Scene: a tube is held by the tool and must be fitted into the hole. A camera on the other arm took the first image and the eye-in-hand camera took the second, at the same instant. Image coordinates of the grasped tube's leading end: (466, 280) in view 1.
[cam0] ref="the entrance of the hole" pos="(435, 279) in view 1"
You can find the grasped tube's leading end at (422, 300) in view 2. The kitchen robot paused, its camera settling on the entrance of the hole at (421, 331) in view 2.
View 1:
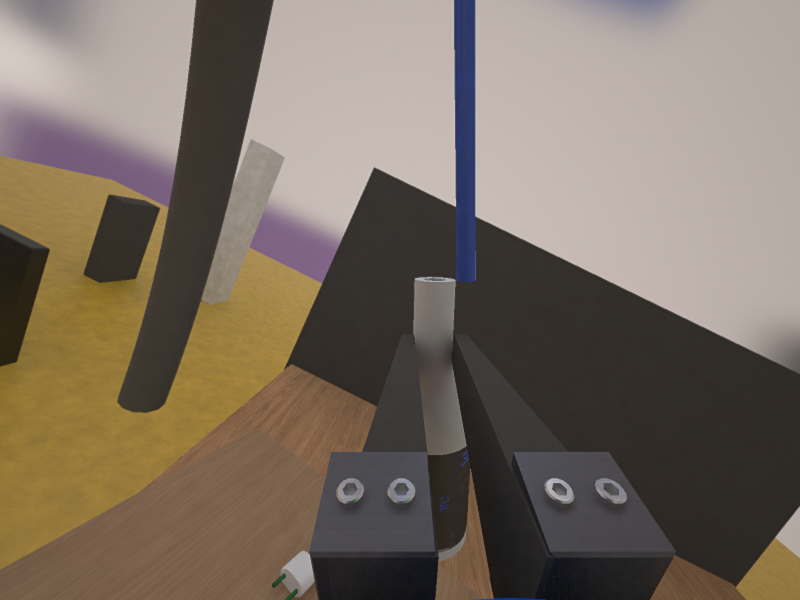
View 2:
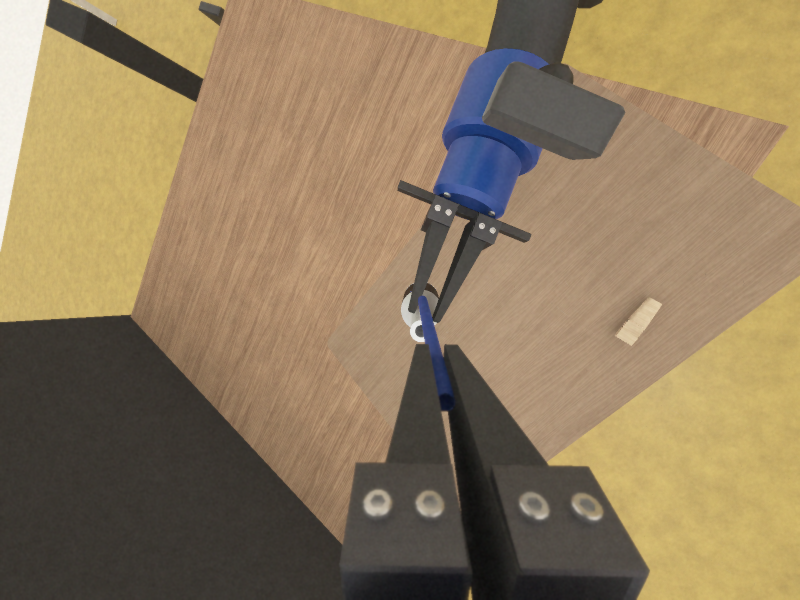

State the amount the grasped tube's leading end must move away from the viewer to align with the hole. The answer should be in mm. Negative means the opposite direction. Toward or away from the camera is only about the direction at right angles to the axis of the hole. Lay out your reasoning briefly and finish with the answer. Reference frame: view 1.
View 1: tip at (466, 280), hole at (435, 279)
View 2: tip at (422, 300), hole at (421, 331)
Let g be the gap along the axis, d the offset away from view 1's camera, and s the offset to the right in view 1
s ≈ 10.5 mm
In view 1 it looks -0.1 mm out along the axis: 0.99 g + 0.12 d = -0.1
In view 2 it looks -19.8 mm out along the axis: 0.3 g + 0.81 d - 0.5 s = -19.8
Solving: g = 2.2 mm, d = -18.8 mm
Answer: 18.8

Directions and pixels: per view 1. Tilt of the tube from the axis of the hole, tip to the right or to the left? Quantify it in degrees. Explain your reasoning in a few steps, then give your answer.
Tip at (466, 280)
50 mm back along its center line: (465, 109)
If it were straight, that would be at (474, 108)
The difference has a component of 9.8 px to the left
At about 3.52 px/mm, that's 9.8 / 3.52 = 2.8 mm
Its rear end leans asin(2.8 / 50) = 3° that way, so its tip points to the right
Answer: right, 3°
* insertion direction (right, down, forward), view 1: [-0.02, 0.99, 0.16]
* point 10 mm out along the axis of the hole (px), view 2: (421, 336)
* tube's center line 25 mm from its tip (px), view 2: (424, 310)
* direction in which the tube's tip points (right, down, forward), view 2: [0.01, -0.23, 0.97]
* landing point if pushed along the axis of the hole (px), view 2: (422, 299)
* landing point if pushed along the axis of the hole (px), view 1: (465, 287)
